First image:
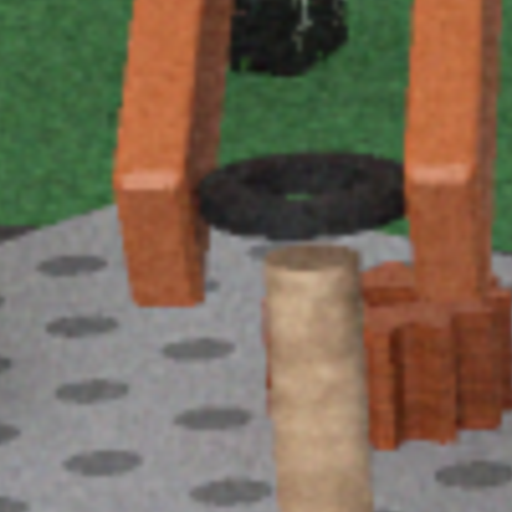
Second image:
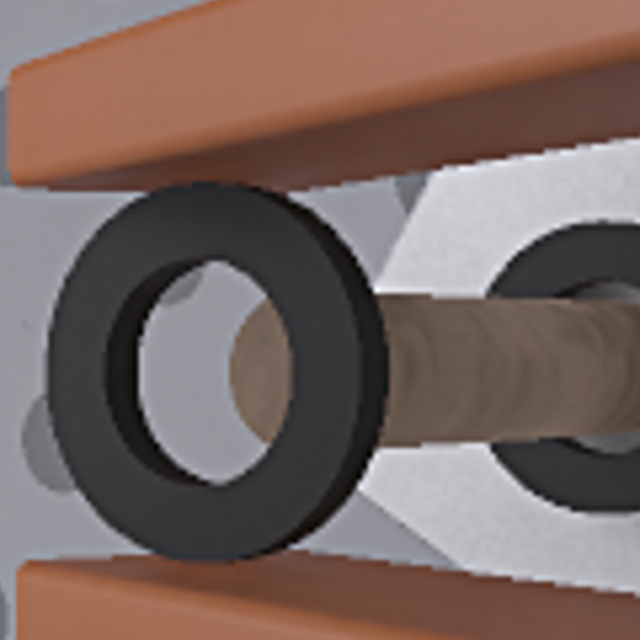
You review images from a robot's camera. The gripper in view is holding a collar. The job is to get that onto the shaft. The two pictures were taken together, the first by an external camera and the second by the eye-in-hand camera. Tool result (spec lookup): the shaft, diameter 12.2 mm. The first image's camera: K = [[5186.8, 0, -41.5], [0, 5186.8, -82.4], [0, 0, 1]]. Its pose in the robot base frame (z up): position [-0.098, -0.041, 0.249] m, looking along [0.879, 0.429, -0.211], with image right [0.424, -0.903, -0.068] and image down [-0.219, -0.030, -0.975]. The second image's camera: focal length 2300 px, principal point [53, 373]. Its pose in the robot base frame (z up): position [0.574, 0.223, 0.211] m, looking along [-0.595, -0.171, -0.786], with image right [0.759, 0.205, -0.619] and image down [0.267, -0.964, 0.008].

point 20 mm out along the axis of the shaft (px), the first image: [303, 103]
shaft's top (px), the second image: [297, 372]
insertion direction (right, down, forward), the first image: [0.07, 0.98, 0.21]
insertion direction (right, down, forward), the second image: [0.62, -0.01, 0.79]

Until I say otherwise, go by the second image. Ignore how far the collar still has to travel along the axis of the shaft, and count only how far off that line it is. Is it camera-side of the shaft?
No.

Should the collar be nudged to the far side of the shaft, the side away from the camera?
No
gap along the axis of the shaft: 6.6 mm
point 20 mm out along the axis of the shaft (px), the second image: [137, 374]
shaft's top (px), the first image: [311, 257]
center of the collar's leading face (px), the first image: [306, 210]
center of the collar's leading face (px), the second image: [227, 372]
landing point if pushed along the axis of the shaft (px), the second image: [277, 371]
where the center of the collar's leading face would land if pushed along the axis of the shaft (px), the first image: [309, 261]
